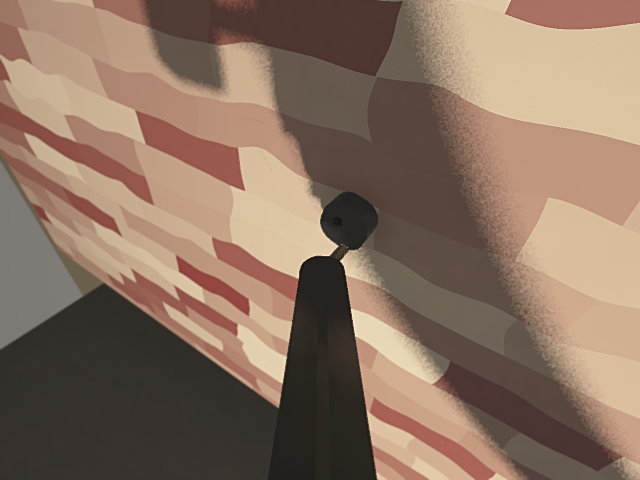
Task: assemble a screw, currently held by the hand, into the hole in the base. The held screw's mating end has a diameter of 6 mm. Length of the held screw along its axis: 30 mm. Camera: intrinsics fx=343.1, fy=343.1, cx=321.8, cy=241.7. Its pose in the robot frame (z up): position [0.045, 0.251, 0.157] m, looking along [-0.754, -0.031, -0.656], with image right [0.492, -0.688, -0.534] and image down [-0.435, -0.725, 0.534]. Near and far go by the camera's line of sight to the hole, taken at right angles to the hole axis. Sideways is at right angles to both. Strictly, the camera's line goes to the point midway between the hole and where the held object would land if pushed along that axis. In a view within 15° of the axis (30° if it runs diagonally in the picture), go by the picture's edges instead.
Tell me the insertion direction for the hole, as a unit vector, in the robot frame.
[0.00, 0.00, -1.00]
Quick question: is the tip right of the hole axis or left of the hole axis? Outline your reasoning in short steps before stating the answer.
Tip at (343, 248), hole at (337, 221)
Gap along the axis ≈ 22.6 mm
Pushed straight in, it lands at (363, 226)
Its miss has a component of 22.3 px right
Scale that way ≈ 1.76 px/mm
Offset = 22.3 / 1.76 = 12.7 mm
Final answer: right
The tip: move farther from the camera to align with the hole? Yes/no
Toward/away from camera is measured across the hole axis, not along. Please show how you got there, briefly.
Tip at (343, 248), hole at (337, 221)
Gap along the axis ≈ 22.6 mm
Pushed straight in, it lands at (363, 226)
Its miss has a component of 14.9 px closer to the camera
Scale that way ≈ 1.28 px/mm
Offset = 14.9 / 1.28 = 11.6 mm
Final answer: yes
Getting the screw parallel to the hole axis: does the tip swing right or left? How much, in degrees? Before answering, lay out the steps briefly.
Tip at (343, 248)
10 mm back along its center line: (333, 259)
If it were straight, that would be at (333, 259)
The difference has a component of 0.0 px left
At about 2.03 px/mm, that's 0.0 / 2.03 = 0.0 mm
Its rear end leans asin(0.0 / 10) = 0° that way
Final answer: 0°
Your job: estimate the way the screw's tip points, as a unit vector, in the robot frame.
[0.00, 0.00, -1.00]
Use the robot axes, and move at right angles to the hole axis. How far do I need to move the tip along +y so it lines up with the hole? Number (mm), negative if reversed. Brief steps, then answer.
Move right ≈ -12.7 mm, along [0.07, -1.00, 0.00]
Move farther from the camera ≈ 11.7 mm, along [-1.00, -0.07, 0.00]
y: -12.7 × -1.0 + 11.7 × -0.07 = 11.9 mm
Final answer: +11.9
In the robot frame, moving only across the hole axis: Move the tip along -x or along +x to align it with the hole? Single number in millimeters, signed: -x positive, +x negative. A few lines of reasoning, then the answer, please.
Move right ≈ -12.7 mm, along [0.07, -1.00, 0.00]
Move farther from the camera ≈ 11.7 mm, along [-1.00, -0.07, 0.00]
x: -12.7 × 0.07 + 11.7 × -1.0 = -12.6 mm
Final answer: +12.6
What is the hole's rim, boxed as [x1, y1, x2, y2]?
[332, 216, 342, 226]
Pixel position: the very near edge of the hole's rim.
(340, 218)
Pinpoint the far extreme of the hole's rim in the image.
(334, 224)
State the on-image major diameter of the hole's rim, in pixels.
12
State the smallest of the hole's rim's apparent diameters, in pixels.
8
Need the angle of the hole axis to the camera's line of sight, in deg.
45
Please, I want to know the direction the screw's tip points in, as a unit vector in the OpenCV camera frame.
[0.53, -0.53, 0.66]
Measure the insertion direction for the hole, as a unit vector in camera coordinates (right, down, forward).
[0.53, -0.53, 0.66]
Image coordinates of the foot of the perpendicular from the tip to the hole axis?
(316, 242)
